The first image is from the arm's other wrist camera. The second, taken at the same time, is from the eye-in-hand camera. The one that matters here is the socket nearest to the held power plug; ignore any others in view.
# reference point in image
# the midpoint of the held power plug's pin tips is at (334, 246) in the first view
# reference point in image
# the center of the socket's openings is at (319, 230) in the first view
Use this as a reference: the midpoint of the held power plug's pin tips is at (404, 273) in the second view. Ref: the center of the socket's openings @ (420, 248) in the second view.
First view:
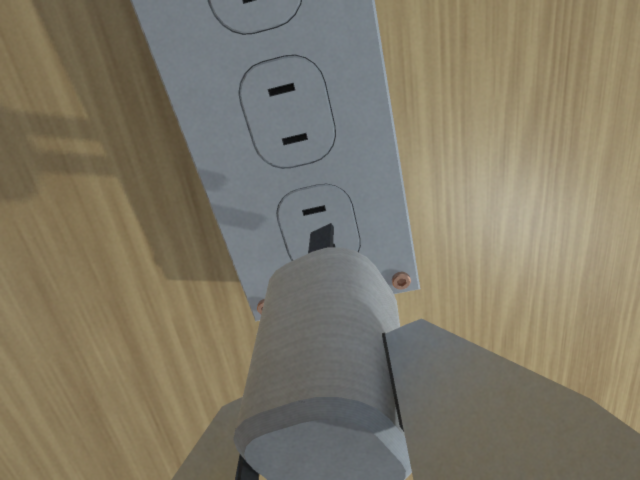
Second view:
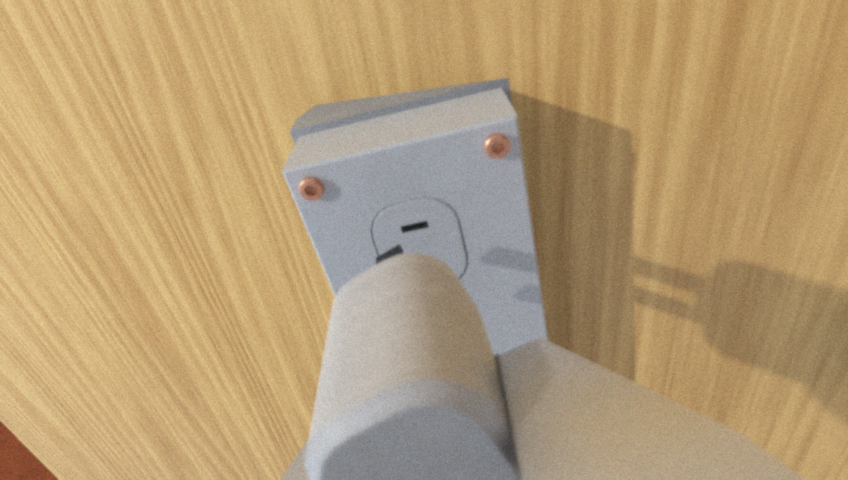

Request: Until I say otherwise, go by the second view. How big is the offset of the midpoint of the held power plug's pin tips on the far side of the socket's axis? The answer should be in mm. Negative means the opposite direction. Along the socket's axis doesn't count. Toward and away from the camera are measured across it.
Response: 0.3
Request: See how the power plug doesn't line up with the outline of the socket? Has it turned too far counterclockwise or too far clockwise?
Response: counterclockwise
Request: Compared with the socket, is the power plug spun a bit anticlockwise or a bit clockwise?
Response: anticlockwise
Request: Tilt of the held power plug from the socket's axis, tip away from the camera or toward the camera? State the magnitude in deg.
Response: 8° away
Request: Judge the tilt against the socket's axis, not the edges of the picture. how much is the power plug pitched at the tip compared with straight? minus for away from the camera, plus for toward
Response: -8°
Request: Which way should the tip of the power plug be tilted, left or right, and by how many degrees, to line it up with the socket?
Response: Right, 3 degrees
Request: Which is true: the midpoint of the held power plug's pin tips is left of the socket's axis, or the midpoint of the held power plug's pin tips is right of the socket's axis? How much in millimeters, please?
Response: 4.1 mm left
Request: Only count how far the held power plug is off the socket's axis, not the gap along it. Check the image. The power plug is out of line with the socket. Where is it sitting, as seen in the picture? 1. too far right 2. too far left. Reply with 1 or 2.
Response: 2
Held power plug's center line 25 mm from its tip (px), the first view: (331, 313)
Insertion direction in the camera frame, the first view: [0.00, -0.46, 0.89]
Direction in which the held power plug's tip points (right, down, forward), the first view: [0.05, -0.58, 0.82]
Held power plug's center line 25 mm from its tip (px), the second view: (409, 335)
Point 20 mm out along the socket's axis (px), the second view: (422, 297)
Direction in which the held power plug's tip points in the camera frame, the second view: [-0.08, -0.41, 0.91]
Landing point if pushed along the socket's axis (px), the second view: (404, 249)
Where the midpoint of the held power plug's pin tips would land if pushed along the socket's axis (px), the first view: (333, 229)
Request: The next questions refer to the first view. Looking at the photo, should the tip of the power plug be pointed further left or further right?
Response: It should be pointed further left.
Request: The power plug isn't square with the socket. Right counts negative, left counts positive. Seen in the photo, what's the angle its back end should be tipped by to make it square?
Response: -3°
